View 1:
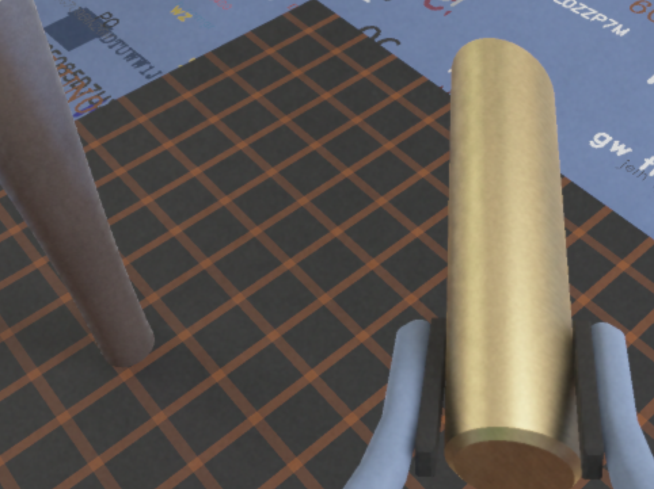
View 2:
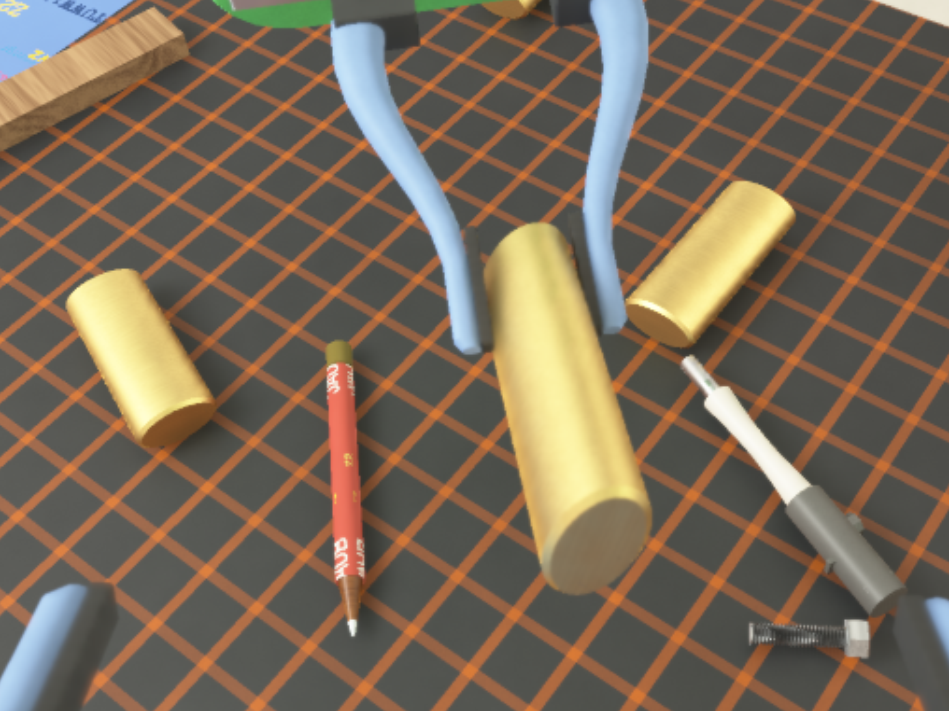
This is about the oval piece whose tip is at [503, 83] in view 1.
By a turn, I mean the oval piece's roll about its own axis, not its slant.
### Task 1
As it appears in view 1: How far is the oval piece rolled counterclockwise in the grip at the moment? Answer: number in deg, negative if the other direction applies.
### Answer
19.6
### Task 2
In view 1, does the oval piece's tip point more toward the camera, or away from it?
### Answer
Away
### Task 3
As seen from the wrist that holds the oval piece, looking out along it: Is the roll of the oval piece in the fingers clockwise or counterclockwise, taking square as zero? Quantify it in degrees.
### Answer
Counterclockwise, 19.6°
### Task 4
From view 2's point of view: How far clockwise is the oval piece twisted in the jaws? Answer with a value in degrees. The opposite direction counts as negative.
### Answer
19.6
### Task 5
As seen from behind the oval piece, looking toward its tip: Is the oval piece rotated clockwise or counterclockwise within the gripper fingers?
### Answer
Counterclockwise
